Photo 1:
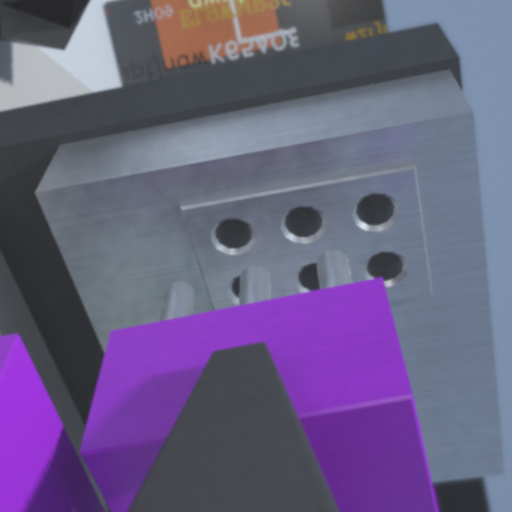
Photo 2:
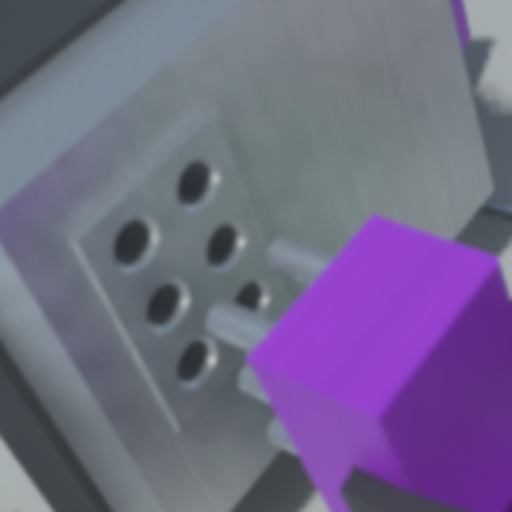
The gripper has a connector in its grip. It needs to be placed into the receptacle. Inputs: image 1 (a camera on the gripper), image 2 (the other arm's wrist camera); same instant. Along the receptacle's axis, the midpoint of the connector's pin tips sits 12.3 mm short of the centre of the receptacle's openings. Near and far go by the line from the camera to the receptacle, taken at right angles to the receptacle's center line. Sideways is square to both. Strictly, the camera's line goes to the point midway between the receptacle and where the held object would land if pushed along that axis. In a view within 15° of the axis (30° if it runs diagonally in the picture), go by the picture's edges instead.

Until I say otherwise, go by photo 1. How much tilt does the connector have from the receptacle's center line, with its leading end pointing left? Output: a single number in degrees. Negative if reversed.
1
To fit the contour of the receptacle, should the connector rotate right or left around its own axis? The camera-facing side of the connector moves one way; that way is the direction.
Right
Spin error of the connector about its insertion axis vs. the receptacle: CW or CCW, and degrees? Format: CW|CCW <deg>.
CCW 2
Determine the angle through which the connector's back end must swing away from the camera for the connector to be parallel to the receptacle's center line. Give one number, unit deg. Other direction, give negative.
2
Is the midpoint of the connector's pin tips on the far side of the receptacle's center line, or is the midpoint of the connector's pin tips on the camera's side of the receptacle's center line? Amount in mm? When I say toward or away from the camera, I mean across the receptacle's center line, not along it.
Far side, 1.0 mm
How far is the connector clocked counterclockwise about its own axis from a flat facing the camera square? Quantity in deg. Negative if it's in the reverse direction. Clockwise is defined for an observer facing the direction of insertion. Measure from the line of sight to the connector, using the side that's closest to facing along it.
13
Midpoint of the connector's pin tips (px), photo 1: [264, 308]
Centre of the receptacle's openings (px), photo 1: [310, 253]
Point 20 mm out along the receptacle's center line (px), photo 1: [317, 338]
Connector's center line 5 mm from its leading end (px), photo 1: [265, 330]
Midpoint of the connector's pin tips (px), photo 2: [279, 342]
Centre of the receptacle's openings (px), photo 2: [197, 276]
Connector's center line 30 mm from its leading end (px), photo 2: [455, 419]
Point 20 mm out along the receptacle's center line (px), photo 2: [308, 320]
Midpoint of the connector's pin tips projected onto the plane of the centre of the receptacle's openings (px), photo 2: [214, 315]
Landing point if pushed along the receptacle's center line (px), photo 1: [264, 259]
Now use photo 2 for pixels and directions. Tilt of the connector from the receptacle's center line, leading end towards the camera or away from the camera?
Away
